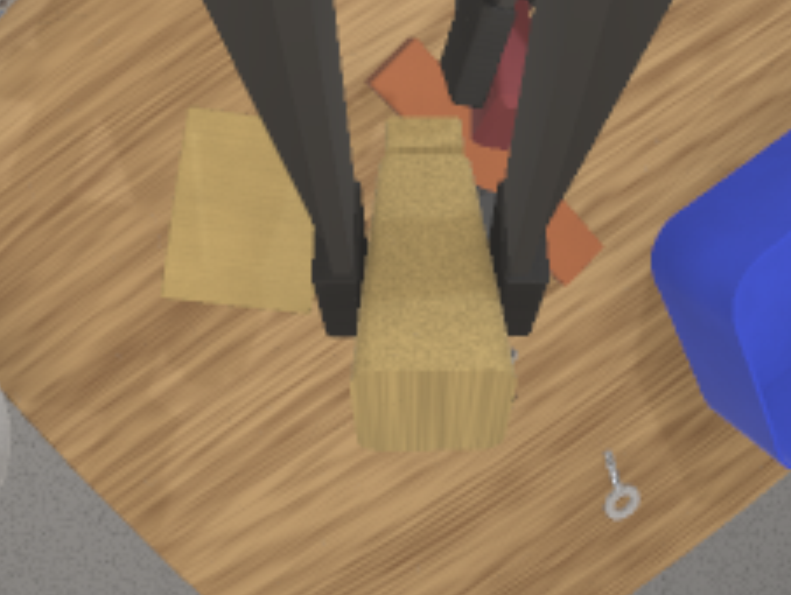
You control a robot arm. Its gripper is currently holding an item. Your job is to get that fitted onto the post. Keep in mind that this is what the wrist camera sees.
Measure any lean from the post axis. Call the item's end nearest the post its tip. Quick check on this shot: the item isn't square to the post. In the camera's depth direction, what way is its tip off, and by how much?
Away from the camera, 12°

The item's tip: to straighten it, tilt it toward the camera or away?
Toward, by 12°.

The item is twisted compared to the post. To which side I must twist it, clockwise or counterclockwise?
Clockwise

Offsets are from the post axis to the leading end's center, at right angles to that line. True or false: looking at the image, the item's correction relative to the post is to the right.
True

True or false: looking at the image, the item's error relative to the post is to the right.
False

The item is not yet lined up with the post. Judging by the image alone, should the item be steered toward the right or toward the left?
Toward the right

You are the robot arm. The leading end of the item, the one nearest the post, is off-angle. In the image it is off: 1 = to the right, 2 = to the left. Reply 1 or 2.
2

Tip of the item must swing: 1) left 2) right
2

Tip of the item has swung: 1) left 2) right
1
